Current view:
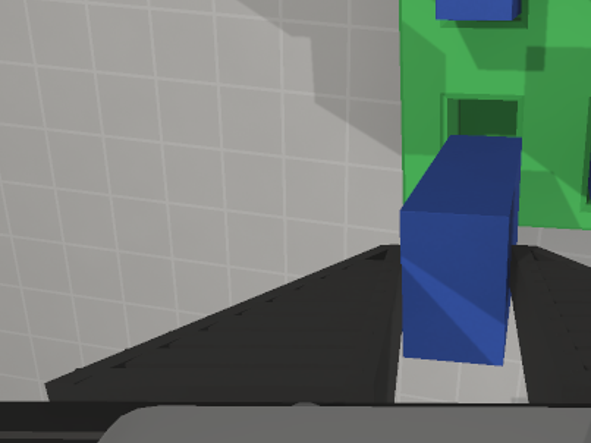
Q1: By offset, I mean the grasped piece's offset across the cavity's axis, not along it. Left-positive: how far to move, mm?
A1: 5 mm
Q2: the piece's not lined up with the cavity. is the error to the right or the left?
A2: to the right
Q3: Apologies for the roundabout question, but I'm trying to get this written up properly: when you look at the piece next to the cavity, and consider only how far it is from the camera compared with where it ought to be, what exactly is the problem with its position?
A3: It's too far from the camera
